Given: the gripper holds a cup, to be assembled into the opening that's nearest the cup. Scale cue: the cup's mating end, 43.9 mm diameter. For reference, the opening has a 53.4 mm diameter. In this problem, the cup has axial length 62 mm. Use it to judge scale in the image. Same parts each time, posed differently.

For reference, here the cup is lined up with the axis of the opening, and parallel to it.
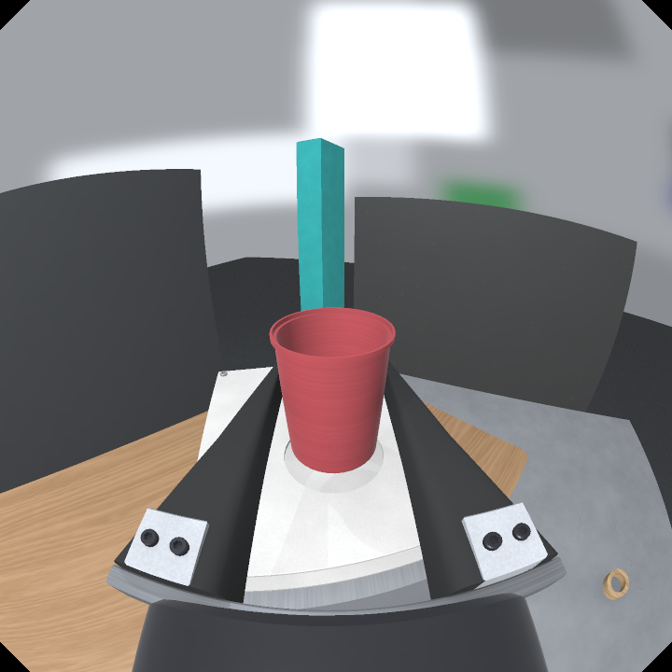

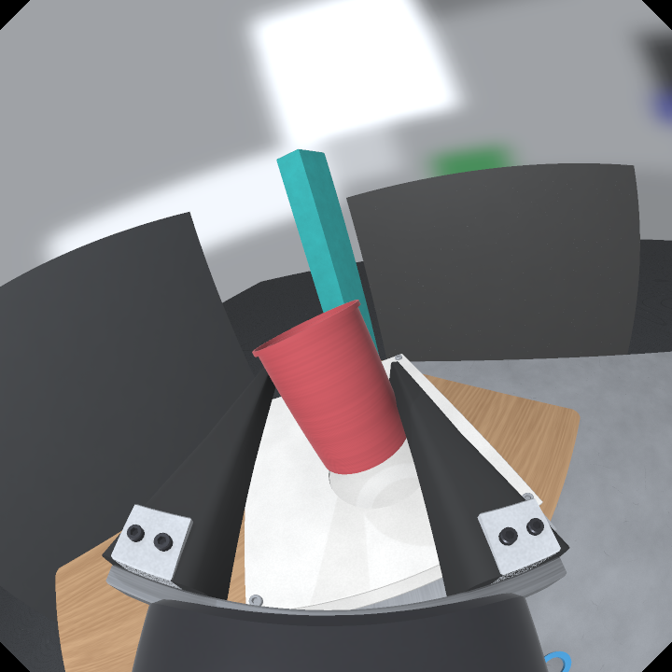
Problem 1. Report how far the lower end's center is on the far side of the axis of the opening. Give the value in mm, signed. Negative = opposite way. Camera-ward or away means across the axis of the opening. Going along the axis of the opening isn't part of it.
-0.2
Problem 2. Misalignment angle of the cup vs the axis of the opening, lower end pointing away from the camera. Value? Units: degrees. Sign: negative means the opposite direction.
-15
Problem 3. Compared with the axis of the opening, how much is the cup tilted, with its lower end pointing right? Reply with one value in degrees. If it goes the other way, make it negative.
9
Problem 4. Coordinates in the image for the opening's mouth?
[377, 465]
